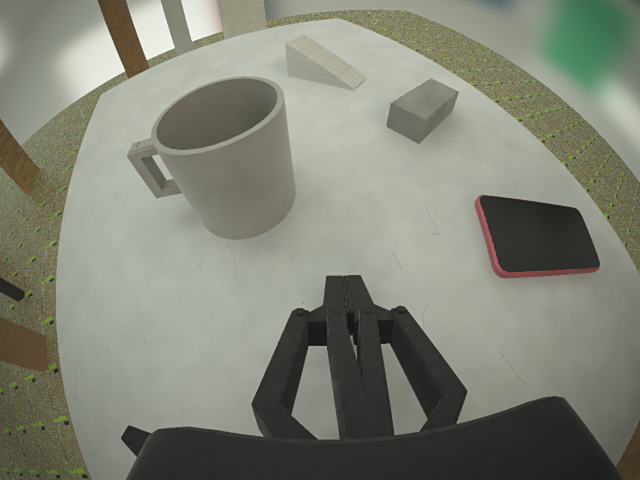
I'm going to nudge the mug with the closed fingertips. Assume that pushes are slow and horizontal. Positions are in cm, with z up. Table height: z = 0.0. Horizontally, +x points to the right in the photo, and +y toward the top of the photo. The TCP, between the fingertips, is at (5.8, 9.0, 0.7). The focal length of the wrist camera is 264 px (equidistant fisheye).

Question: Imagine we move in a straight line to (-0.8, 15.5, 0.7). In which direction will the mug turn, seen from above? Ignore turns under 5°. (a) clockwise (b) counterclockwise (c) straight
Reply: c

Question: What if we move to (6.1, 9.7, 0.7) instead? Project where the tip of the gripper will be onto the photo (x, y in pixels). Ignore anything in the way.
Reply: (347, 273)

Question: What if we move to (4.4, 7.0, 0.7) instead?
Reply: (319, 319)

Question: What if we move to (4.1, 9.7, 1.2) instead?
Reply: (314, 272)
